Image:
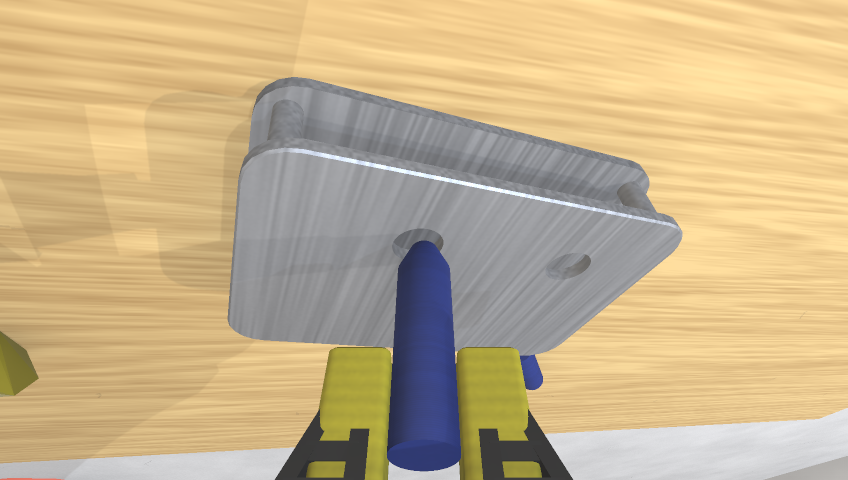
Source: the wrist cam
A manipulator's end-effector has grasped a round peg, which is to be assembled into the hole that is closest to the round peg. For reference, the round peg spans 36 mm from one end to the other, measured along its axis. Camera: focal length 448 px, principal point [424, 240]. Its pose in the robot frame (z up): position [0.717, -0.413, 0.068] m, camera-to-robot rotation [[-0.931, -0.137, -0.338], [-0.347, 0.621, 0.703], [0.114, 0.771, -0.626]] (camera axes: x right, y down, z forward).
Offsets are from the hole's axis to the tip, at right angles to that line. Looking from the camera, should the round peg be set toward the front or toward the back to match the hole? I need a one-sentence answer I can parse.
It should be set toward the front.
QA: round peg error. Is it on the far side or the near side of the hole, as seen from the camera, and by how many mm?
Far side, 0.9 mm
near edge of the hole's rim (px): [415, 228]
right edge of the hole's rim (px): [443, 241]
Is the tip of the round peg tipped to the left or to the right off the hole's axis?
right
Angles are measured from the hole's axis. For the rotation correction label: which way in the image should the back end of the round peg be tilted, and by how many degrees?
Right, 6°
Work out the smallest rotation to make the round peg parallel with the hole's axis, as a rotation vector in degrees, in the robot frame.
[-6, -9, 0]
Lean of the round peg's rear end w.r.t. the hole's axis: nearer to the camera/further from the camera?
nearer
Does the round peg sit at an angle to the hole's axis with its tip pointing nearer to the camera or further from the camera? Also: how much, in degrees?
10 degrees further
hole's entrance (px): [417, 245]
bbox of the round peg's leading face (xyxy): [410, 240, 437, 259]
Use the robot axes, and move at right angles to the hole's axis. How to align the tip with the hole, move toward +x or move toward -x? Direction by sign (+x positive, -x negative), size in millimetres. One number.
1.2
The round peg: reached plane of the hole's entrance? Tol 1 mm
yes
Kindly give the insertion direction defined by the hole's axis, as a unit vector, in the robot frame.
[0.00, 0.00, -1.00]
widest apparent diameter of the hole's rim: 52 px
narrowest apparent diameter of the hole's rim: 32 px
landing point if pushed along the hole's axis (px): [423, 247]
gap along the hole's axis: 0.6 mm
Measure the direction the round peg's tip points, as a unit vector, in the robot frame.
[-0.16, 0.11, -0.98]
